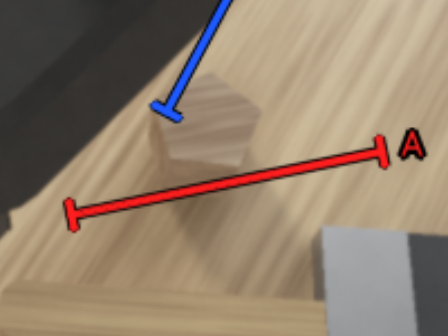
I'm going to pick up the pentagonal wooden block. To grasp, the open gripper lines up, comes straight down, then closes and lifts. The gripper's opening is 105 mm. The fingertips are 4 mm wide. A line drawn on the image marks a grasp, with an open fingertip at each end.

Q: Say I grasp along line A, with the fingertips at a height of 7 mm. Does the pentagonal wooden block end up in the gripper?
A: No.
